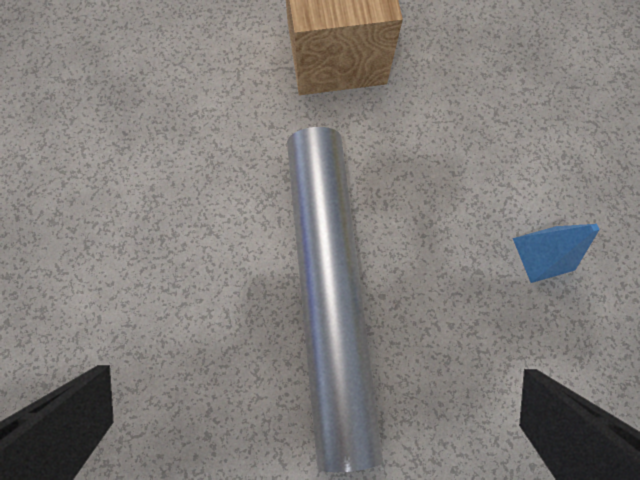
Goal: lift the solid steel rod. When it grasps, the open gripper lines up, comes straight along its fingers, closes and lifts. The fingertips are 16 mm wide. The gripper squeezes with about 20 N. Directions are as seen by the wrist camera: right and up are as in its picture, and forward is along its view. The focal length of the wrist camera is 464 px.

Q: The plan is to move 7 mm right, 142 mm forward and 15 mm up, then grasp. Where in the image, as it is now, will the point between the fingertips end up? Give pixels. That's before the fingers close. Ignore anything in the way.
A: [331, 285]

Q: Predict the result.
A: It's held firmly, and lifts cleanly.

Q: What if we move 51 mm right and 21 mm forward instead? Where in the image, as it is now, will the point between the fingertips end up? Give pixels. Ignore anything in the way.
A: [481, 373]

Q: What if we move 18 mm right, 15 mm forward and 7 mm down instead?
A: [376, 401]

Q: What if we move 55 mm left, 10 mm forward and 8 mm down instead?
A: [125, 411]

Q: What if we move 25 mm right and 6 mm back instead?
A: [416, 403]
